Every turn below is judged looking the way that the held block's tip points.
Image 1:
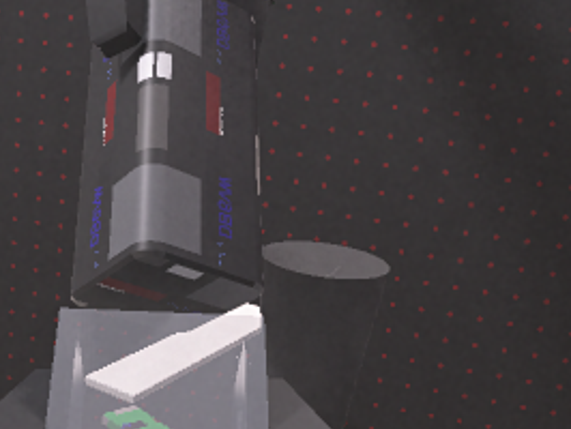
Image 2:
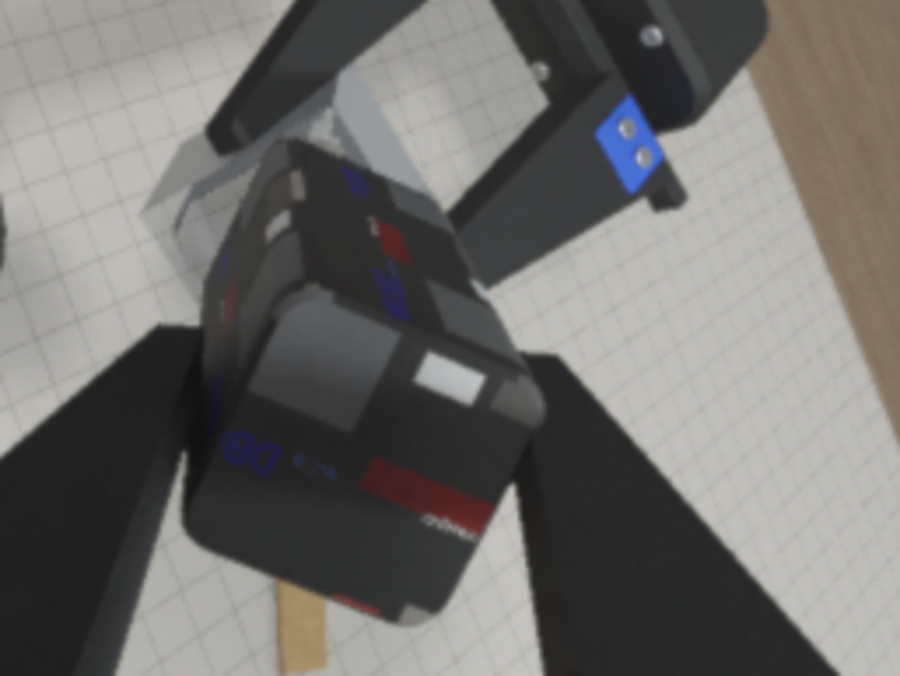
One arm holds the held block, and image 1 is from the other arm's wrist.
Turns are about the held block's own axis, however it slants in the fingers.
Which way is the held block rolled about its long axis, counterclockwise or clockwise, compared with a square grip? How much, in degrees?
21.7° clockwise
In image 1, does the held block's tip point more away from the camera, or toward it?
toward
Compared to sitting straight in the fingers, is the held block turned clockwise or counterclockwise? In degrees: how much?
21.7° clockwise
